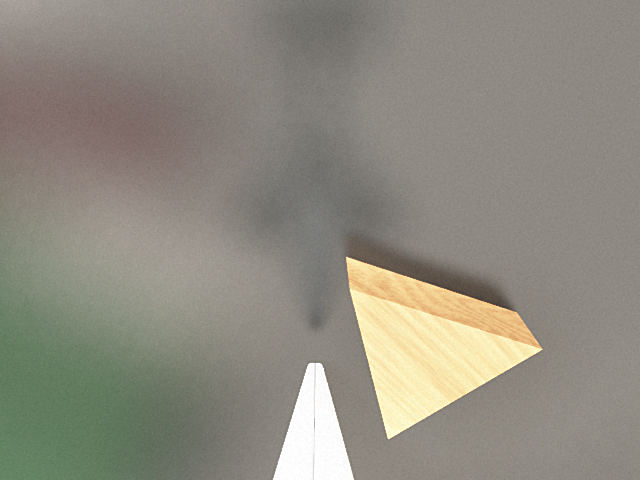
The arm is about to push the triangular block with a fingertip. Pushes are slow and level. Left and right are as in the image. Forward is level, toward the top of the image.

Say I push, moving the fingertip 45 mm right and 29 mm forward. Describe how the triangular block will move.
It slides, and turns clockwise by about 50° (seen from above).

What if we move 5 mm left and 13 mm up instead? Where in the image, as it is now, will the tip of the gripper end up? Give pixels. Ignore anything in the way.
(298, 398)
